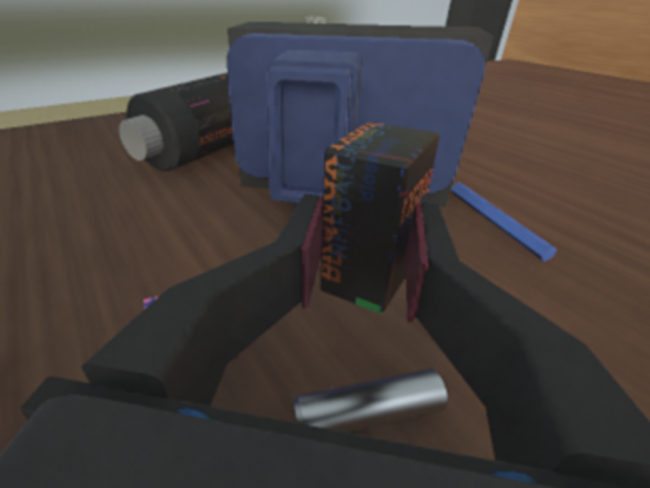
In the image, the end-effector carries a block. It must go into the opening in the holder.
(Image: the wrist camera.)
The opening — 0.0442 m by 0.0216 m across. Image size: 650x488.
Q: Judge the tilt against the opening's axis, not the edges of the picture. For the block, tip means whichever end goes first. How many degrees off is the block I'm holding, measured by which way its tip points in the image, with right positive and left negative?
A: 20°

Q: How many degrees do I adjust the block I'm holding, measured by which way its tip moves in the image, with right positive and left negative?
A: -20°

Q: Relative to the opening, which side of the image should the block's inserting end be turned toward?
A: Left

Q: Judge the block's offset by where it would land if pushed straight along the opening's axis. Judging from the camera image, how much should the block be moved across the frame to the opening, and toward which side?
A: 33.1 mm toward the left

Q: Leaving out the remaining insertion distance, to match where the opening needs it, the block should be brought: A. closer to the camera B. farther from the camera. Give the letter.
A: B

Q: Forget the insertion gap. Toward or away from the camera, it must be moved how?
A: Away from the camera

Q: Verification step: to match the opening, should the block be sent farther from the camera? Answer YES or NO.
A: YES
